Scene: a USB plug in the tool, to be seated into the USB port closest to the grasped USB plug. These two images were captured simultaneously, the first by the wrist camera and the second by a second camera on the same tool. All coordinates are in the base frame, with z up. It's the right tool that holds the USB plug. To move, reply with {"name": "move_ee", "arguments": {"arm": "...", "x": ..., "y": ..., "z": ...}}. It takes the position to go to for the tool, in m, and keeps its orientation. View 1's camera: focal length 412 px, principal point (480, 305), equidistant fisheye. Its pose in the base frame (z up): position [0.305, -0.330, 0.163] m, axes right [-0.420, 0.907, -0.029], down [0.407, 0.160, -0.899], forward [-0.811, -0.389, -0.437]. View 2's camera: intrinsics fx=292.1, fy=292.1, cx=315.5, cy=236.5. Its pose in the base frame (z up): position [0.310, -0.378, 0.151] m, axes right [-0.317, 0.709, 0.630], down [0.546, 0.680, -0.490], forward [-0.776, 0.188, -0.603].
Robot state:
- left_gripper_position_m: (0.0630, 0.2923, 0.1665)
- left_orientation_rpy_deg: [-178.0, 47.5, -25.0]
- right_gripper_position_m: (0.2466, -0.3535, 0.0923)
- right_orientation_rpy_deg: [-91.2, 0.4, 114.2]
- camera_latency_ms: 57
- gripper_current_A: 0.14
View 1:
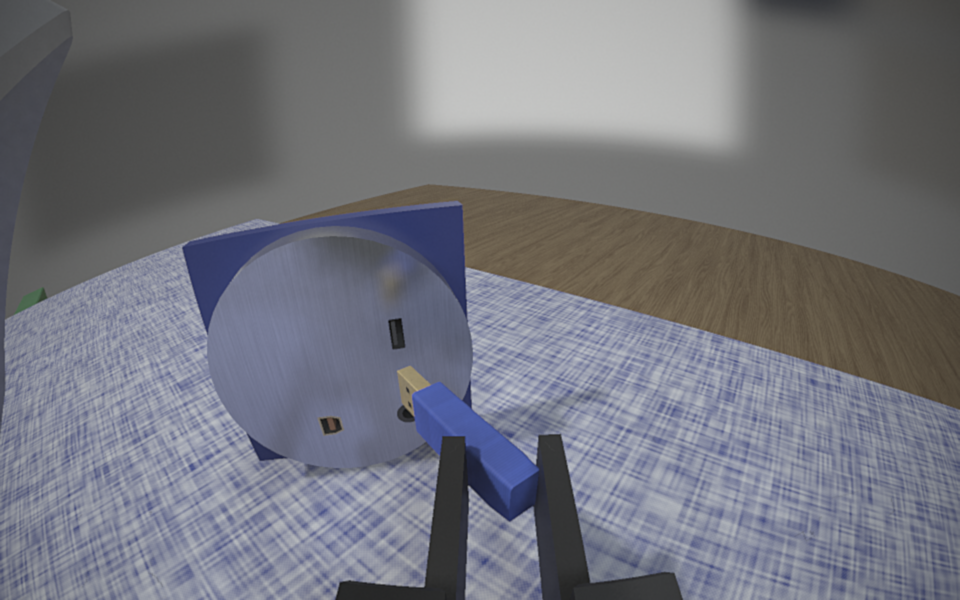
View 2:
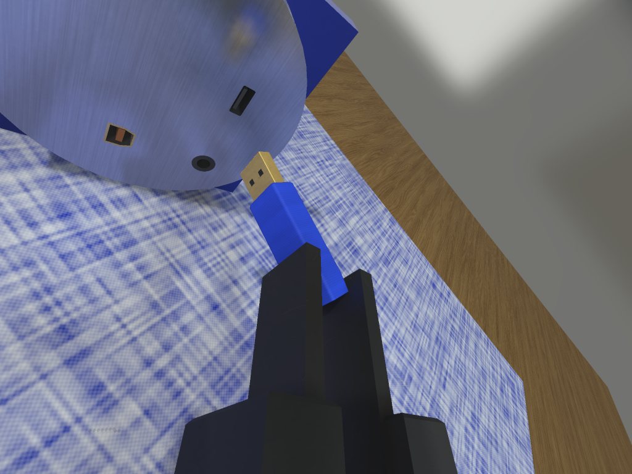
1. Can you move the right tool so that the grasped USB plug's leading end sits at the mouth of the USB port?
{"name": "move_ee", "arguments": {"arm": "right", "x": 0.2205, "y": -0.3751, "z": 0.0905}}
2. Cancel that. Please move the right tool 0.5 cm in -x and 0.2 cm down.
{"name": "move_ee", "arguments": {"arm": "right", "x": 0.2416, "y": -0.3535, "z": 0.0903}}
